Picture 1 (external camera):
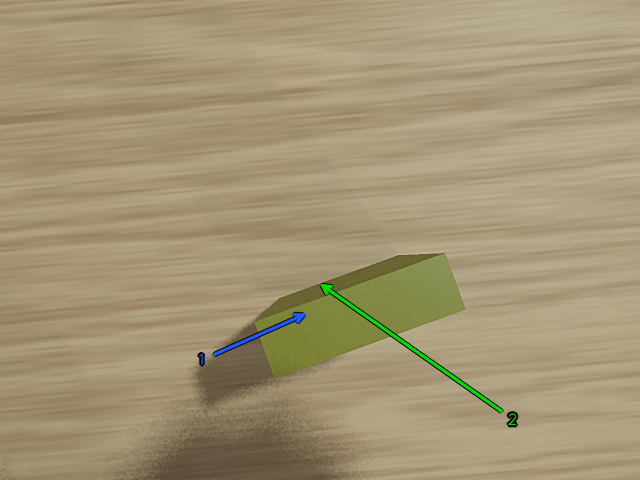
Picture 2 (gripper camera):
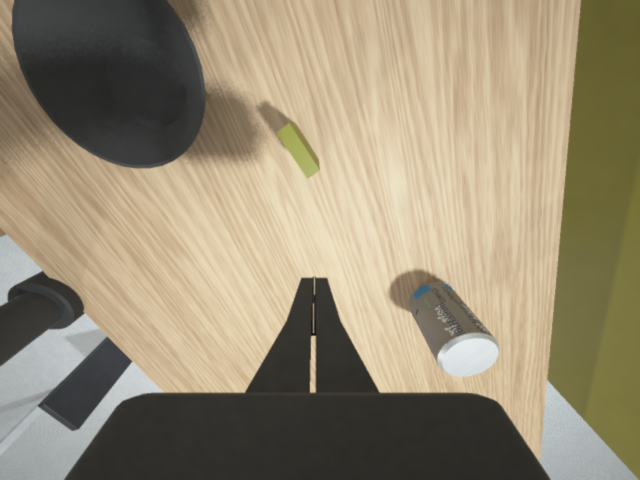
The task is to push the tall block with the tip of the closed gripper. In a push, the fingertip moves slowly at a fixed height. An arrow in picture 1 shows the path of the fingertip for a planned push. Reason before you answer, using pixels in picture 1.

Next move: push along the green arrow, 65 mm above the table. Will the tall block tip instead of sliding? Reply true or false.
Center of mass: (350, 302)
Path: (501, 410) to (322, 285)
The push is 65 mm up, and the edge of the base is 8 mm past the center of mass.
Tipping takes table friction over about 0.1, and most tables have more.
Answer: true
